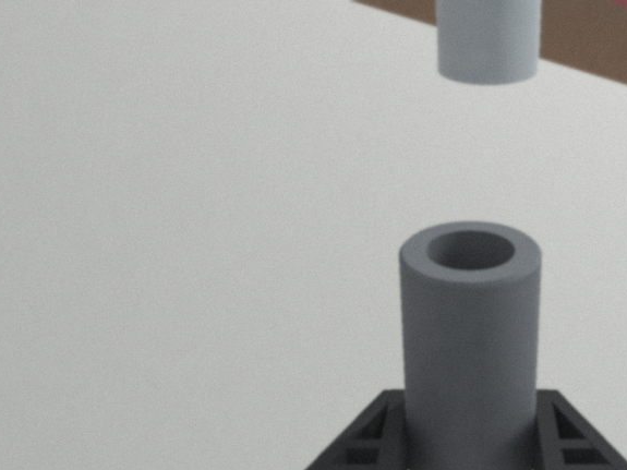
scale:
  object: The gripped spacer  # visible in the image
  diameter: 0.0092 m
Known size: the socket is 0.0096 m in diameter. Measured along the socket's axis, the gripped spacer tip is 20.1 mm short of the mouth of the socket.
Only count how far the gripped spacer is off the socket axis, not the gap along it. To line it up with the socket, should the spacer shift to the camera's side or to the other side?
the other side
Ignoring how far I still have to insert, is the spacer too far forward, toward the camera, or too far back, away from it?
It's too far forward.
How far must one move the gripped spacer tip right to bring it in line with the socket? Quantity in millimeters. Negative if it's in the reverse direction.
-1.6
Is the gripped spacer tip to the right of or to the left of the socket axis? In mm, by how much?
1.6 mm right
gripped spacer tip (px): x=487, y=69
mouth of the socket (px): x=470, y=249
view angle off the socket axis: 64°
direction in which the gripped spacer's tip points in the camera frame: [0.00, 0.82, 0.57]
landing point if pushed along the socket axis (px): x=485, y=266
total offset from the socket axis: 4.1 mm
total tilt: 0°
